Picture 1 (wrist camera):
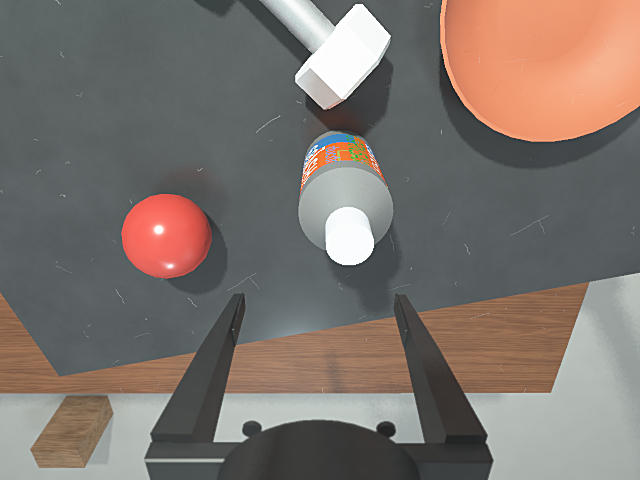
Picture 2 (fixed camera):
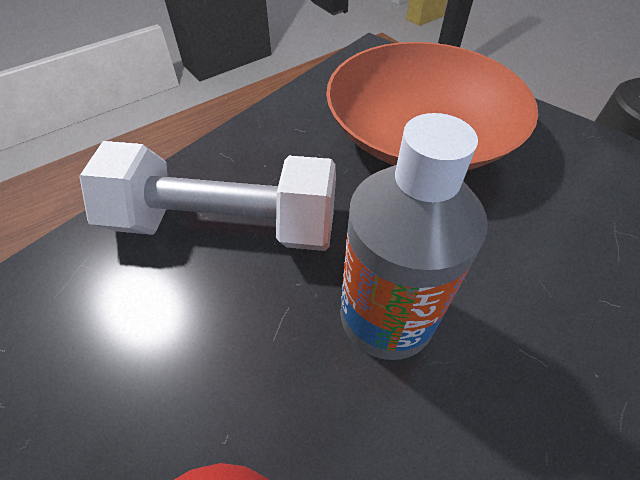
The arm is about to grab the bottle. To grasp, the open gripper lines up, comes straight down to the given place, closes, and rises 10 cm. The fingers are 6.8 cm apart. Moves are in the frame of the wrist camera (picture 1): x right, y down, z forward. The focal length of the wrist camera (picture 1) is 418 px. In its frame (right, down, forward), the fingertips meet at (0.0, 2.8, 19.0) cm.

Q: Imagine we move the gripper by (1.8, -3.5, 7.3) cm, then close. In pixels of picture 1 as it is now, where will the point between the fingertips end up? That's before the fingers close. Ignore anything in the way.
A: (348, 227)

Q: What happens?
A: It's held firmly, and lifts cleanly.

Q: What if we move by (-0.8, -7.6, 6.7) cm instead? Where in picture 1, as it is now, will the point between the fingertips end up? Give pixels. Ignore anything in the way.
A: (307, 161)

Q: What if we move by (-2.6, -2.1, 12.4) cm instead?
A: (284, 249)

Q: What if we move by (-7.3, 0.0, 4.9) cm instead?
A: (192, 288)

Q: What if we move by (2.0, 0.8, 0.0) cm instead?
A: (363, 318)
